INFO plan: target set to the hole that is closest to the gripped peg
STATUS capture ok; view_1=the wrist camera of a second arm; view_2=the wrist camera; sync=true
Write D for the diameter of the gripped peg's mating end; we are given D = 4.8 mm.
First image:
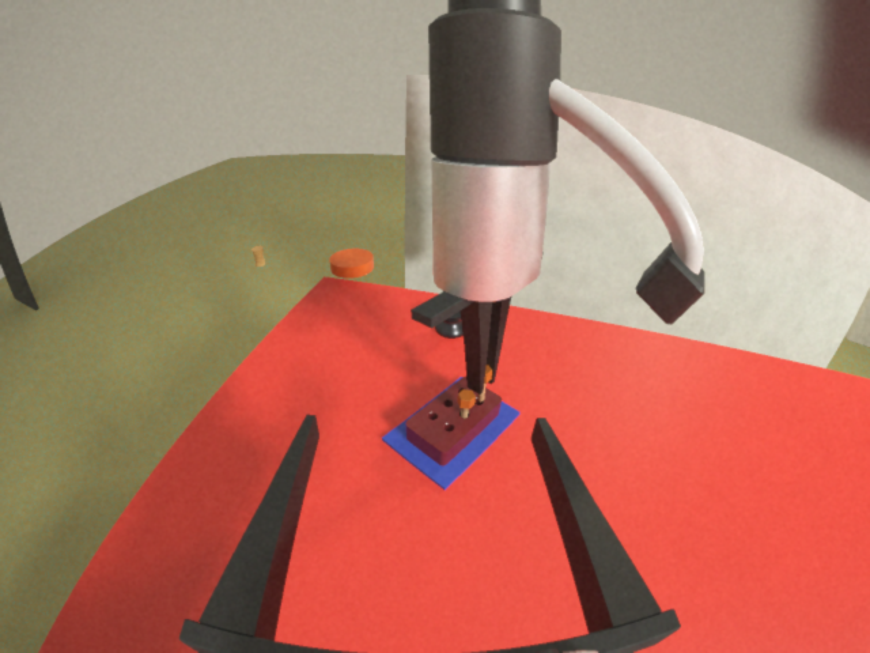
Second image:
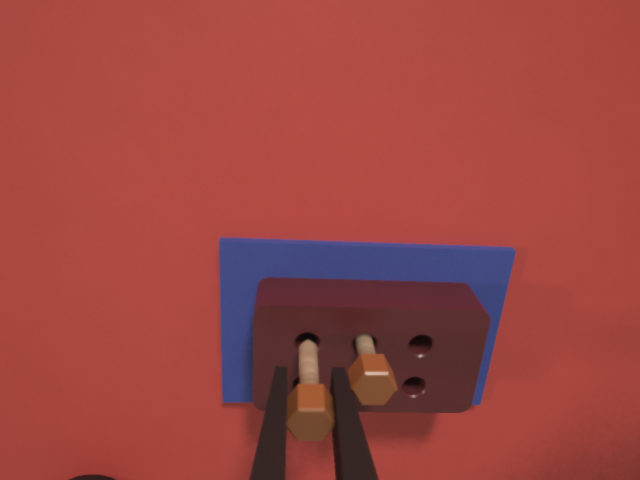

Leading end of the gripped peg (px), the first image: (480, 401)
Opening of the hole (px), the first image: (478, 401)
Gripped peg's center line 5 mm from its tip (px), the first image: (481, 395)
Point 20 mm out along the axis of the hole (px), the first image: (481, 380)
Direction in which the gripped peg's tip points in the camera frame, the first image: [0.02, 0.84, 0.54]
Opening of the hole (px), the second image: (307, 343)
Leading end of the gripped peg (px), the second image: (307, 341)
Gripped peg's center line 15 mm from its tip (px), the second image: (309, 381)
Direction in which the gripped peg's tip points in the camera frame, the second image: [-0.04, -0.46, 0.89]
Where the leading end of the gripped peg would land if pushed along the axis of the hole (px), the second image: (307, 338)
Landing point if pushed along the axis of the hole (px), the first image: (480, 402)
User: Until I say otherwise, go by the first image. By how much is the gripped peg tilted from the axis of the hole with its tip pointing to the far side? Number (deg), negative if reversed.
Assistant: -2
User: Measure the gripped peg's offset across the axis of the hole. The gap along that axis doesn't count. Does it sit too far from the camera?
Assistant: No.
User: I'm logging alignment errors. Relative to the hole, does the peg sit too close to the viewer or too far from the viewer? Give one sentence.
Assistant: It sits too close to the viewer.
